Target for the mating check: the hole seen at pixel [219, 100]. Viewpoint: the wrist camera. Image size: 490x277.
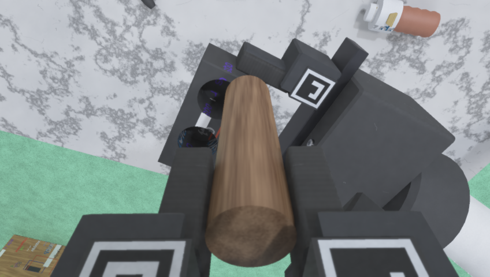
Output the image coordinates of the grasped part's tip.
(247, 96)
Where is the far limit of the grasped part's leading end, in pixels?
(244, 116)
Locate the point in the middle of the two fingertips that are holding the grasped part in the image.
(249, 173)
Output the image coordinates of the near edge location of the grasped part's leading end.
(251, 75)
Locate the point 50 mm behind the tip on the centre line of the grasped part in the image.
(249, 168)
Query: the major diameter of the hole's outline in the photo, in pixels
44 px
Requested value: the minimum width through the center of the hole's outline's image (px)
40 px
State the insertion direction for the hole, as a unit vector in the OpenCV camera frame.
[0.02, -0.54, 0.84]
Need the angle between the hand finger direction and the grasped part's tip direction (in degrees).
7°
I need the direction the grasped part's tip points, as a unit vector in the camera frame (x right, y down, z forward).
[0.00, -0.51, 0.86]
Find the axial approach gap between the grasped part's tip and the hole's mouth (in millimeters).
11.0 mm
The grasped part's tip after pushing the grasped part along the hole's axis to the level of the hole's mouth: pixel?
(247, 86)
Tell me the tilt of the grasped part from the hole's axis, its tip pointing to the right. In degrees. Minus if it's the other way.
-1
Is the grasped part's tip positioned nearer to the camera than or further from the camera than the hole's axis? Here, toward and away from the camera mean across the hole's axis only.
Nearer
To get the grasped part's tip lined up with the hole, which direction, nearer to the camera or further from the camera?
Further
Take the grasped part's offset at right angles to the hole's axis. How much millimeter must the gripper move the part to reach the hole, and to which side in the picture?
12.2 mm to the left
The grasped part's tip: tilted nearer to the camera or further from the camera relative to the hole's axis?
Further
